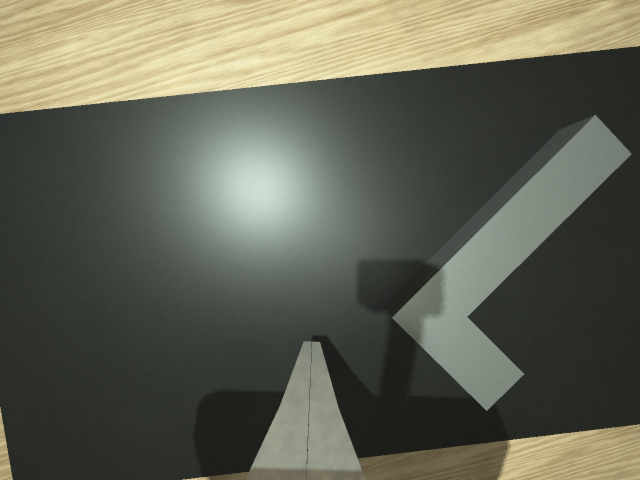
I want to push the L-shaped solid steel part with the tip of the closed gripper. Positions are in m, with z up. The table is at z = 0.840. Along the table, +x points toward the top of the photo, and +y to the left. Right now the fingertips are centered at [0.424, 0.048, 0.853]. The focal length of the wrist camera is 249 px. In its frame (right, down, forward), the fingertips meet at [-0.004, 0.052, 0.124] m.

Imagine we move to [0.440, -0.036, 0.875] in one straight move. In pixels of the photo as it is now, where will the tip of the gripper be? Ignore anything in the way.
[512, 330]

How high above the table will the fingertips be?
0.035 m

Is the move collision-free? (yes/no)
yes

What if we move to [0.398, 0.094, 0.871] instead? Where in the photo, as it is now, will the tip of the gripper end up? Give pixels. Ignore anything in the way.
[202, 425]

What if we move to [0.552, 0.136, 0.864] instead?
[105, 65]

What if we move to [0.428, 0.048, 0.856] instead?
[310, 339]
